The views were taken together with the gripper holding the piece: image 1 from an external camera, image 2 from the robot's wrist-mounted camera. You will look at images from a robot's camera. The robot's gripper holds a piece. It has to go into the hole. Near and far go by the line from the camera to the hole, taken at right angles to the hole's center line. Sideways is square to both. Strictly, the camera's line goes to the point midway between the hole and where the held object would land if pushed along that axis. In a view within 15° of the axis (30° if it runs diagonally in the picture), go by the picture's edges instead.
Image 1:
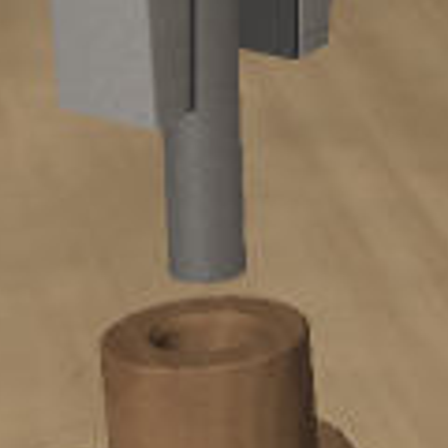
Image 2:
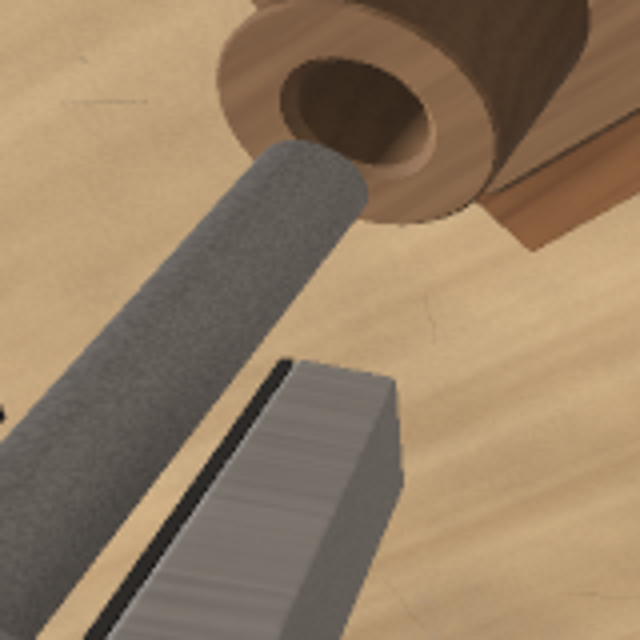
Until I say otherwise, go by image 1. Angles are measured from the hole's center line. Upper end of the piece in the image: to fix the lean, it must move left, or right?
left

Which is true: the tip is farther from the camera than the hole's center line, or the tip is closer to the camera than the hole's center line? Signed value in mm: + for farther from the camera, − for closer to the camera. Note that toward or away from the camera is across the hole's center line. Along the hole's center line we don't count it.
-1

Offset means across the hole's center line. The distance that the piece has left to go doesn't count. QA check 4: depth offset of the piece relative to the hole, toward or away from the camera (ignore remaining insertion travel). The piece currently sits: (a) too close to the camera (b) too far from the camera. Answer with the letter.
a

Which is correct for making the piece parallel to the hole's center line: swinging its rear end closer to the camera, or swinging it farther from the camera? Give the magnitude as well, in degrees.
Farther, 2 deg

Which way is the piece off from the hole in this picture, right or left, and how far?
Right, 1 mm

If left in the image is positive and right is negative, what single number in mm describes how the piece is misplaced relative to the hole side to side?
-1 mm
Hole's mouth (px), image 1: [204, 331]
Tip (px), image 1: [207, 269]
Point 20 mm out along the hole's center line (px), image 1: [188, 158]
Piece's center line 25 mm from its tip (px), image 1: [198, 51]
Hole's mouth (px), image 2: [358, 120]
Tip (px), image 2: [313, 181]
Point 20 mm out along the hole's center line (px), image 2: [219, 272]
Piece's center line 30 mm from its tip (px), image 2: [63, 483]
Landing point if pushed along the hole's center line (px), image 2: [359, 131]
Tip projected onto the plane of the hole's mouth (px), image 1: [213, 332]

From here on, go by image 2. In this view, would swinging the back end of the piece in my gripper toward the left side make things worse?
No

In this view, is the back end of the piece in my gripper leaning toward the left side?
No

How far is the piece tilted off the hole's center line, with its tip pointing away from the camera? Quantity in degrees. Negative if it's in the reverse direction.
-3

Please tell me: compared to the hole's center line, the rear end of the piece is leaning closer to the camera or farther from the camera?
Farther

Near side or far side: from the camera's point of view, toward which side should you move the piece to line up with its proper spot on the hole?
Near side

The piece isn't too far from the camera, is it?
Yes, it is.
